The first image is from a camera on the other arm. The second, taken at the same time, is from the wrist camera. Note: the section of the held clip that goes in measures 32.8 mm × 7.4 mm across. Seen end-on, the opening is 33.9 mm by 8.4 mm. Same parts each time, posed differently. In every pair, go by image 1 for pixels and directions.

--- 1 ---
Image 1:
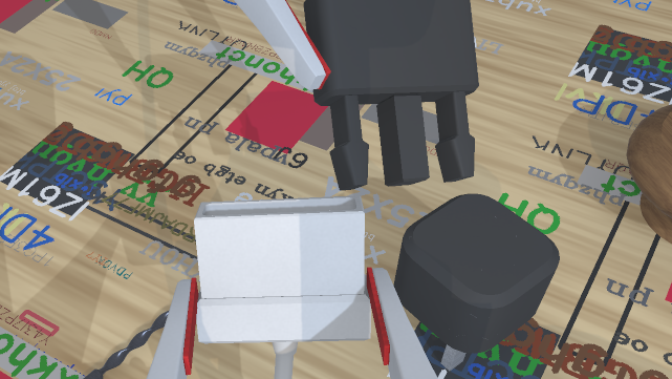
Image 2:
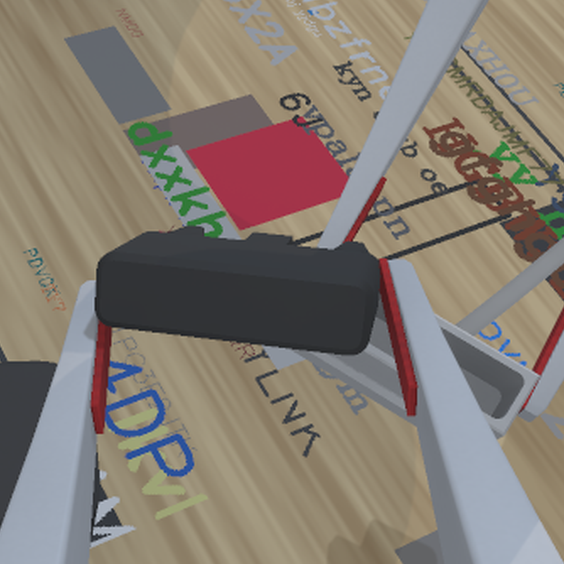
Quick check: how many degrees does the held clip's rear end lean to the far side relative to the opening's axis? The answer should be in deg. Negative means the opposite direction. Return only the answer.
24
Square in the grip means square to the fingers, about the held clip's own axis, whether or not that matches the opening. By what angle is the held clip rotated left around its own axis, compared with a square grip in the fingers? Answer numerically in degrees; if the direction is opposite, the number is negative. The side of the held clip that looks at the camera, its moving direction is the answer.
9

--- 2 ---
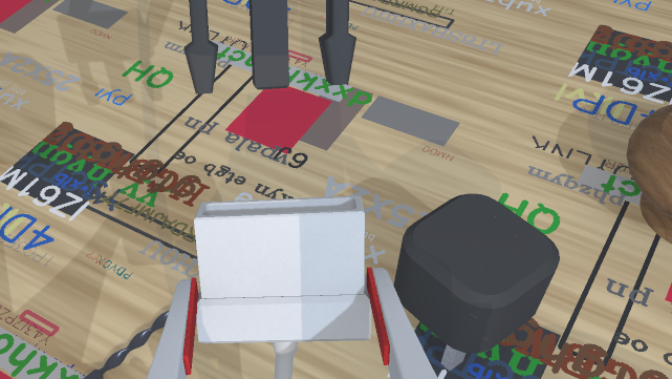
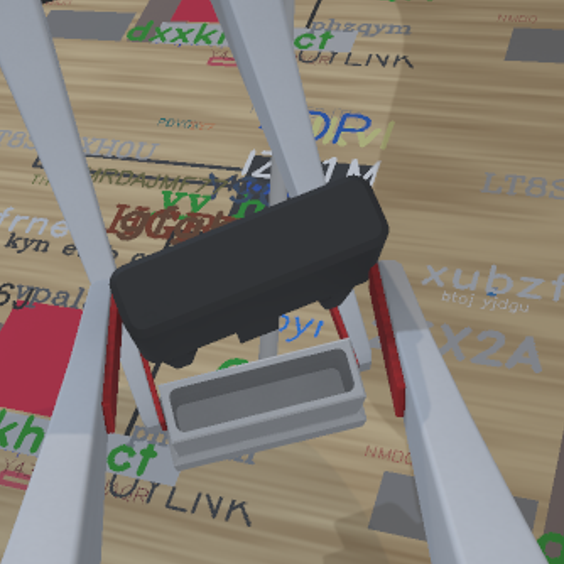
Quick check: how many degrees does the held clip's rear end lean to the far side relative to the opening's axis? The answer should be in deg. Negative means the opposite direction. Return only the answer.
2
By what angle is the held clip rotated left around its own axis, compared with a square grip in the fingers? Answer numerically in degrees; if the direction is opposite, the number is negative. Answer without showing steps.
-18

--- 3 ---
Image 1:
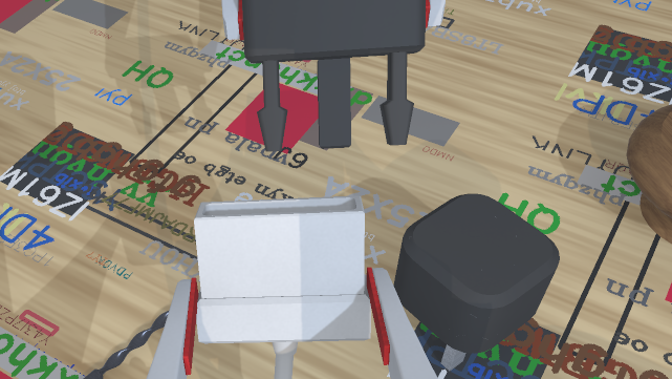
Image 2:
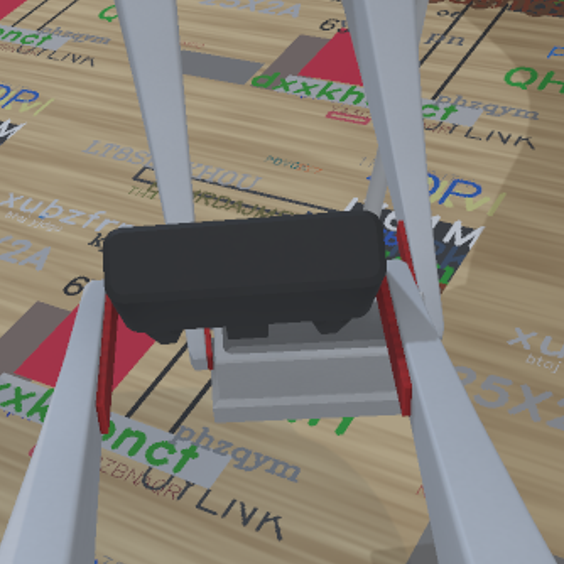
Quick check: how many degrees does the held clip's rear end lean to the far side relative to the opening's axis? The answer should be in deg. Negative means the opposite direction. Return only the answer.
11
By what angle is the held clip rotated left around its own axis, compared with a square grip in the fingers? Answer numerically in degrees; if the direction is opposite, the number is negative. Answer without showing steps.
0

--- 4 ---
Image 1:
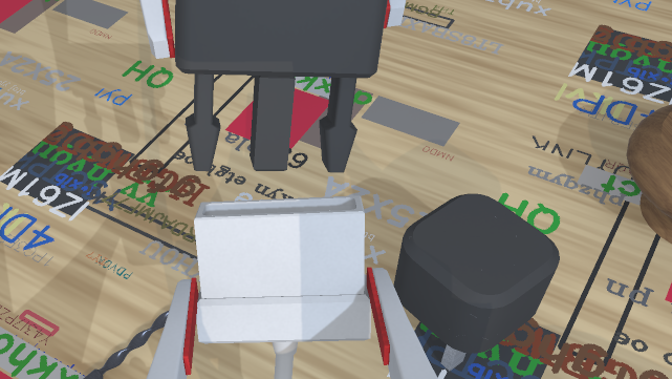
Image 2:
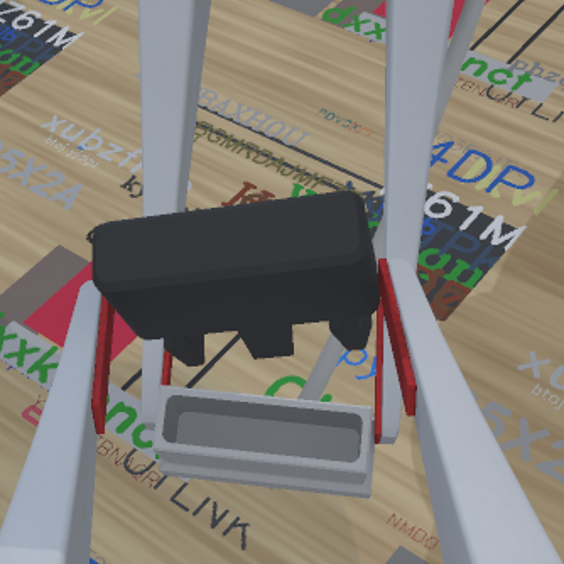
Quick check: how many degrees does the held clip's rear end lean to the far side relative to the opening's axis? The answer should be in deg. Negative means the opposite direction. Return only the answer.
-5
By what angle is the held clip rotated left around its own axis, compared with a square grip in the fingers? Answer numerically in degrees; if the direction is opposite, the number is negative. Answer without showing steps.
1

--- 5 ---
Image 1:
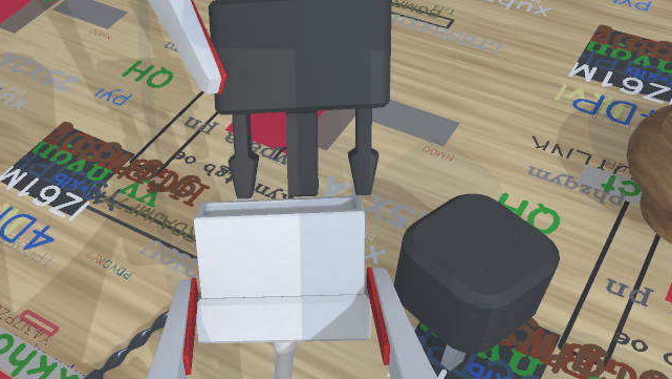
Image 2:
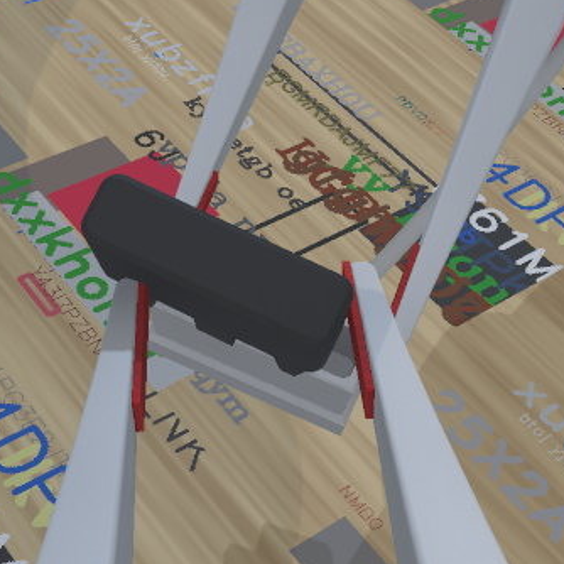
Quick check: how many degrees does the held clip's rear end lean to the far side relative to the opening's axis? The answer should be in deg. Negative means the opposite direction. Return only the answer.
4
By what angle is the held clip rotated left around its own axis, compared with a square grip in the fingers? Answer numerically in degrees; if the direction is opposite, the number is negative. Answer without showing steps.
30

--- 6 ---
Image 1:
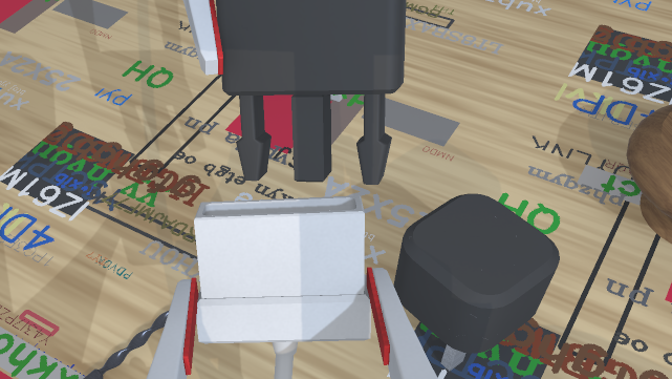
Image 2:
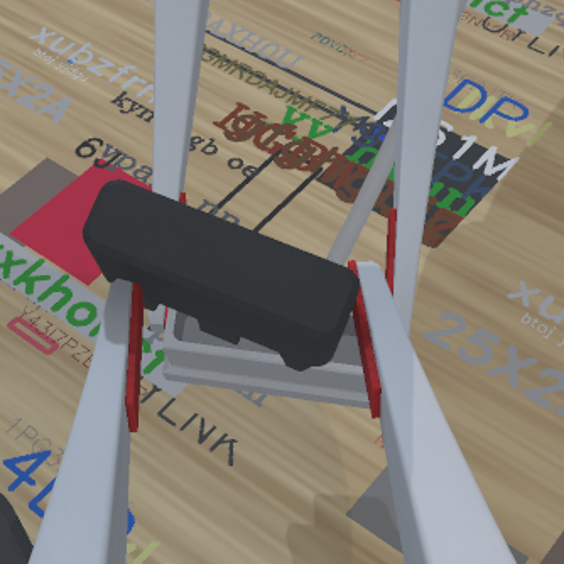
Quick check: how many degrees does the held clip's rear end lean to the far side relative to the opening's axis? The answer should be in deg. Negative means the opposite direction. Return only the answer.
0
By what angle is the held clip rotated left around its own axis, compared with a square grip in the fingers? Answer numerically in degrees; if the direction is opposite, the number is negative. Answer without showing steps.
26
